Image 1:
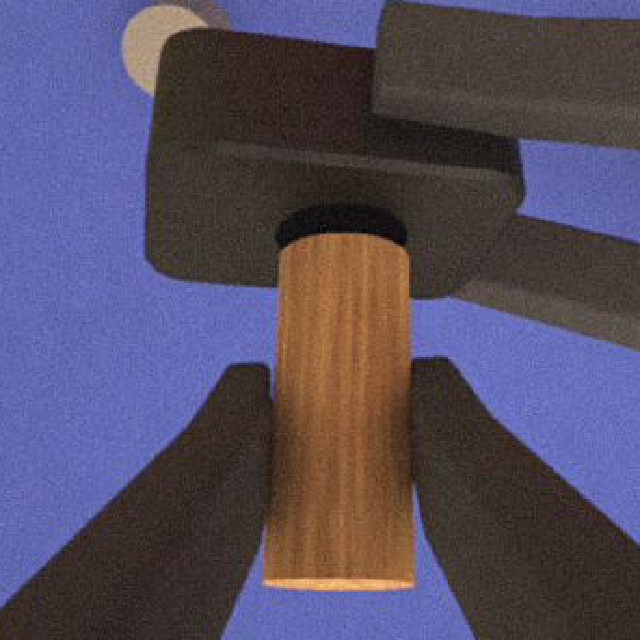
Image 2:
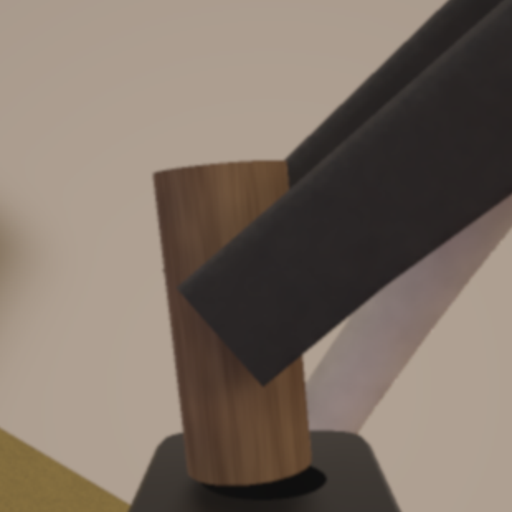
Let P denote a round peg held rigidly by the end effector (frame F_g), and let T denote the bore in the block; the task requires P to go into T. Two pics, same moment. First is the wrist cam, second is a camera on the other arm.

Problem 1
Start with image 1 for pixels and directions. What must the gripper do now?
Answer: Tilt the round peg's back end 5° toward the viewer, pivoting on its tip. Move the round peg 2.1 mm toward the viewer. Then push it straight in.
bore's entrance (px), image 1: [342, 237]
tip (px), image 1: [344, 260]
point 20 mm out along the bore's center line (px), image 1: [342, 381]
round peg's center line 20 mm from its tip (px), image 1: [341, 409]
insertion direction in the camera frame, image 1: [-0.02, -0.85, 0.53]
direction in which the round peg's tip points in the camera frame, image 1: [0.01, -0.89, 0.46]
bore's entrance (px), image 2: [263, 478]
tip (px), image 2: [249, 464]
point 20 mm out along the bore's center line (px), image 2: [262, 337]
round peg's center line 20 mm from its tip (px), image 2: [235, 321]
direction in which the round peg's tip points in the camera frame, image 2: [0.09, 0.97, 0.21]
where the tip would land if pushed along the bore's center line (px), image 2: [249, 479]
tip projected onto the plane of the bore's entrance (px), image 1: [344, 245]

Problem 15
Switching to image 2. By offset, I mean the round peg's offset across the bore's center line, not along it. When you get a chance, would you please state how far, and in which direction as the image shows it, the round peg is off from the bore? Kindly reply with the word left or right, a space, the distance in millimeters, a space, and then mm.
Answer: left 2.0 mm

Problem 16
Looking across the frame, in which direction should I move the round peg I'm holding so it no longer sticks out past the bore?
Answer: To the right.
